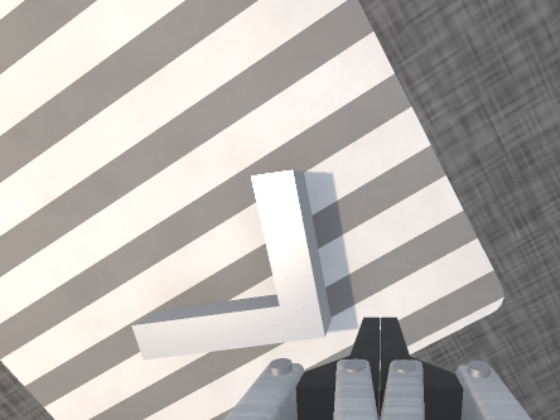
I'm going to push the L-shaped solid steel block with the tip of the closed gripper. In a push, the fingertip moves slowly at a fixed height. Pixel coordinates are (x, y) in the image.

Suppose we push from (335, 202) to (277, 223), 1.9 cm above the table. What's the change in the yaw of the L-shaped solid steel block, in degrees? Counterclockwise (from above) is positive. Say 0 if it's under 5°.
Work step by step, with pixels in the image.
In the image, it goes mostly left.
The center of mass is at (258, 290).
The push's line passes above the center of mass.
Pushing left, above the center of mass, turns it counterclockwise.
Answer: 11
